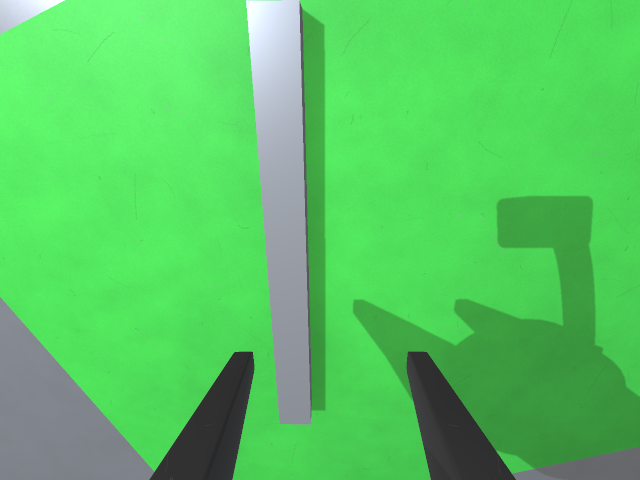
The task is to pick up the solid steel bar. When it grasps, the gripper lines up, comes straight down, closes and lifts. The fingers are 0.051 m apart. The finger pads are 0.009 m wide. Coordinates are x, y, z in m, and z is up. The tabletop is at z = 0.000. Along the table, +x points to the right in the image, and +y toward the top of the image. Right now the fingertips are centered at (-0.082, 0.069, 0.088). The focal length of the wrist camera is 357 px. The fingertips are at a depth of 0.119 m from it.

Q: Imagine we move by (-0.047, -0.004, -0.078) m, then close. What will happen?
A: A finger hits the solid steel bar on the way in.

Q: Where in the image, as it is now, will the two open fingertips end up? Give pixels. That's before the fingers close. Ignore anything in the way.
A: (194, 260) and (288, 259)

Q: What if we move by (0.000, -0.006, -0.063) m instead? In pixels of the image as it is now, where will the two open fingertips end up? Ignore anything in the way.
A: (278, 278) and (379, 278)

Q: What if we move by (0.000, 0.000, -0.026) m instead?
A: (265, 313) and (393, 312)
